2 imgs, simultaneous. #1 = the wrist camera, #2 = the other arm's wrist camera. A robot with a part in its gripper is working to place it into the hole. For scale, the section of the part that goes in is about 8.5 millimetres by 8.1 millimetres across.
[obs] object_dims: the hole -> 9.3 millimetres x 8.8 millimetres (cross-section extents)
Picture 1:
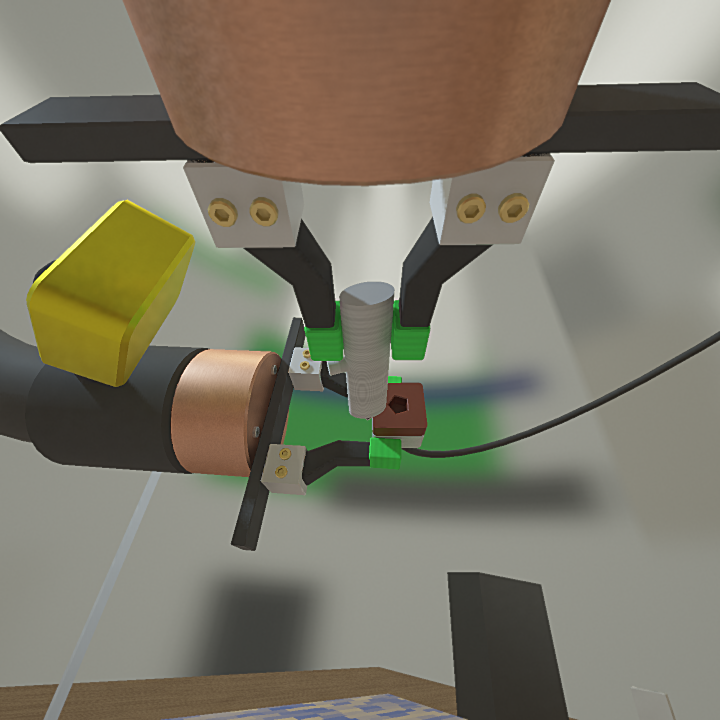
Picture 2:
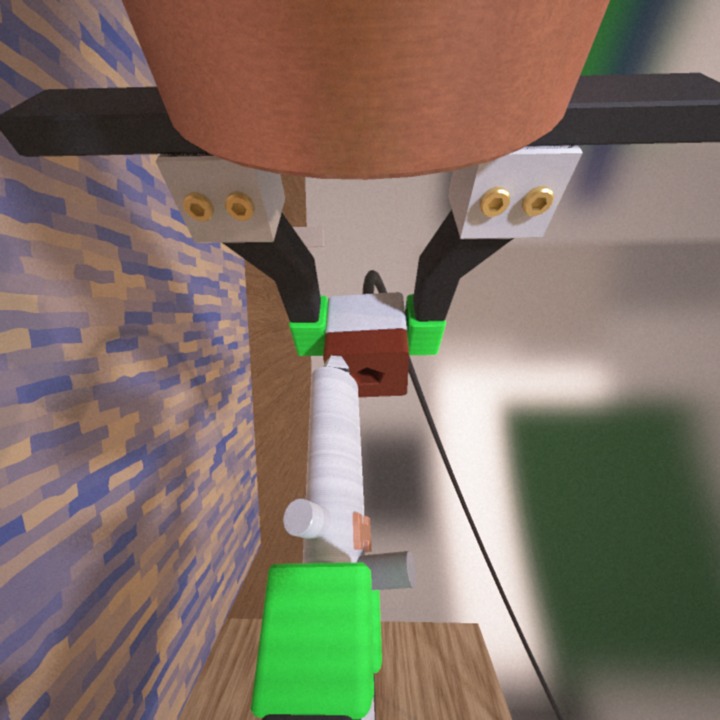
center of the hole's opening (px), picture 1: [398, 404]
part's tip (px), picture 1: [367, 415]
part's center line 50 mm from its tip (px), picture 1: [367, 338]
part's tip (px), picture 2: [335, 360]
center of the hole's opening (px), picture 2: [368, 377]
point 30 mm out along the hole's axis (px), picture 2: [369, 479]
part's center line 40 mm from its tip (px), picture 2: [335, 531]
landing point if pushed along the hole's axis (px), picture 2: [335, 349]
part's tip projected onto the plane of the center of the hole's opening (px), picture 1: [367, 419]
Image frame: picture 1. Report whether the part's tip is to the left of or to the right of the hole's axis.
left
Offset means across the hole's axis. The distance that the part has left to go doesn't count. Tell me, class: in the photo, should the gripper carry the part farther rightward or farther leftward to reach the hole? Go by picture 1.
It should carry it farther rightward.
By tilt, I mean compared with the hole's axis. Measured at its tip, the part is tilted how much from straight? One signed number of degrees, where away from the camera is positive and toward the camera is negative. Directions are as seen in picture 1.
-3°
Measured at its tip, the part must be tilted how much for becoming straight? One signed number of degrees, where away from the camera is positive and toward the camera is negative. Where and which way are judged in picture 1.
+3°
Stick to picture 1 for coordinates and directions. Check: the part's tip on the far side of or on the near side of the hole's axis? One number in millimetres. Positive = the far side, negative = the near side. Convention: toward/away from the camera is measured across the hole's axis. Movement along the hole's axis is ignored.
-9
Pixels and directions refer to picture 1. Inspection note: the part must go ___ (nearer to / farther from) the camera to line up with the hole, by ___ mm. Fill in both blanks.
Farther from, 9 mm
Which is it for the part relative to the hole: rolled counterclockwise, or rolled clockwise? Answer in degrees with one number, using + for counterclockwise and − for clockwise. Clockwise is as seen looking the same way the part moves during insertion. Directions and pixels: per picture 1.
17
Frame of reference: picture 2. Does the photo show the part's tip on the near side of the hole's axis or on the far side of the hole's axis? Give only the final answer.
near side
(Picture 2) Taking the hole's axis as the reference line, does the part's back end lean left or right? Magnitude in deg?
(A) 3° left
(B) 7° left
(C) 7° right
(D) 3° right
D
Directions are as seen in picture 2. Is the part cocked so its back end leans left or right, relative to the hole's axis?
right
